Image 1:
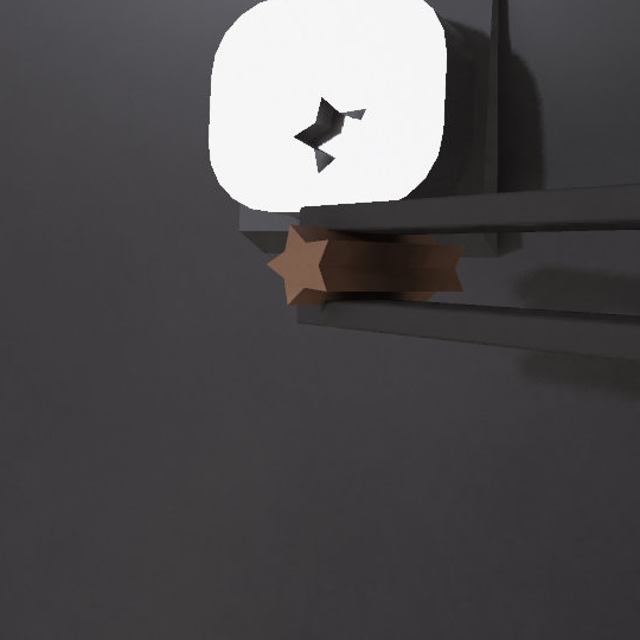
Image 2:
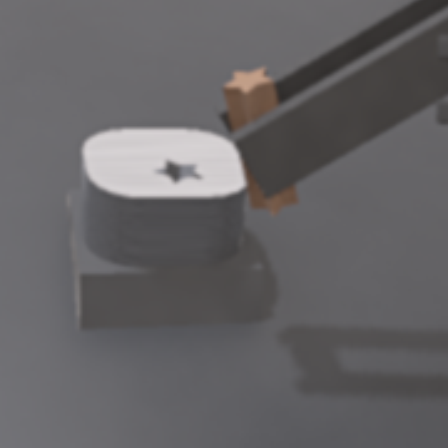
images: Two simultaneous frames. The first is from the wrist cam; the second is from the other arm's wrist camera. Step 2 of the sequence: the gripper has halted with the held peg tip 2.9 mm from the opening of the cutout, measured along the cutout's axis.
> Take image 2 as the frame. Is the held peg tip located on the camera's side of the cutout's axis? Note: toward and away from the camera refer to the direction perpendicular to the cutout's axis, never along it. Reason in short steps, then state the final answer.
Image 2: tip at [275, 201], cutout at [179, 171]
Image 1: tip at [435, 268], cutout at [332, 134]
Let g be the gap along the axis, d the offset away from image 2's camera, and s the offset to the right in image 2
s ≈ 20.2 mm
In image 2 it looks -4.2 mm out along the axis: 0.89 g + 0.45 d - 0.03 s = -4.2
In image 1 it looks 11.0 mm across the axis (down is positive): -0.99 d - 0.14 s = 11.0
Solving: g = 3.0 mm, d = -14.0 mm
Answer: yes
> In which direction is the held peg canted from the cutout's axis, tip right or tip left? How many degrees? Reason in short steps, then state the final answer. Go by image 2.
Tip at [275, 201]
20 mm back along its center line: [255, 114]
If it were straight, that would be at [288, 108]
The difference has a component of 31.8 px left
At about 5.35 px/mm, that's 31.8 / 5.35 = 5.9 mm
Its back end leans asin(5.9 / 20) = 17° that way, so its tip points right
Answer: right, 17°
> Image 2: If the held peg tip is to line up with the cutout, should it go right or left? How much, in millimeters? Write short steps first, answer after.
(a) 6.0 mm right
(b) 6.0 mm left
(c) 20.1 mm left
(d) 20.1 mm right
Tip at [275, 201], cutout at [179, 171]
Gap along the axis ≈ 2.9 mm
Pushed straight in, it lands at [273, 214]
Its miss has a component of 98.7 px right
Scale that way ≈ 4.9 px/mm
Offset = 98.7 / 4.9 = 20.1 mm
Answer: c
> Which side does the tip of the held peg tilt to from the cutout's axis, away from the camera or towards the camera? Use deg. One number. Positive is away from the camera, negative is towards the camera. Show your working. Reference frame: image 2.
If it were straight, the held peg would be seen about 62° from end-on
It's seen about 56° from end-on
Its back end leans 62 - 56 = 6° towards the camera, so its tip points away from the camera
Answer: 6
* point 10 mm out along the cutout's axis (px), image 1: [306, 124]
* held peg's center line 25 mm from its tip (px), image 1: [312, 265]
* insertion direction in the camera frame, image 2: [-0.08, 0.92, 0.39]
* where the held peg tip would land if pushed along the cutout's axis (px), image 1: [441, 268]
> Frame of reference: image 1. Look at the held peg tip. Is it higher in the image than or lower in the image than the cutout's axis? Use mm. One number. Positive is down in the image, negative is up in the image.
13.5
